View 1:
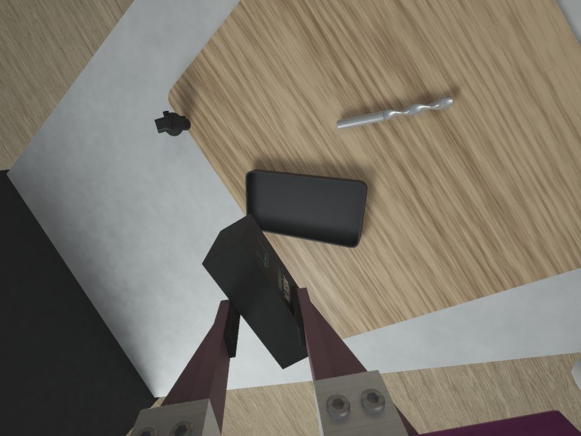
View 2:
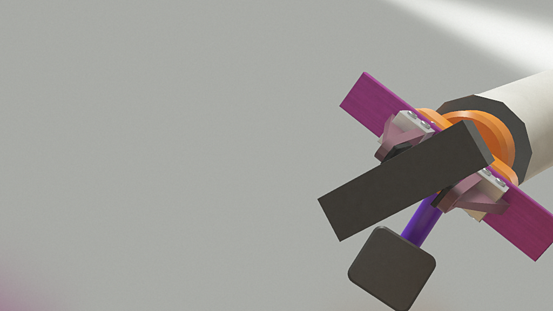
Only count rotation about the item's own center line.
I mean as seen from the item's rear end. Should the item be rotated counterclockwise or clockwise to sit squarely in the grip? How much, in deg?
clockwise, 23°
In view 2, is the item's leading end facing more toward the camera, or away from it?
toward
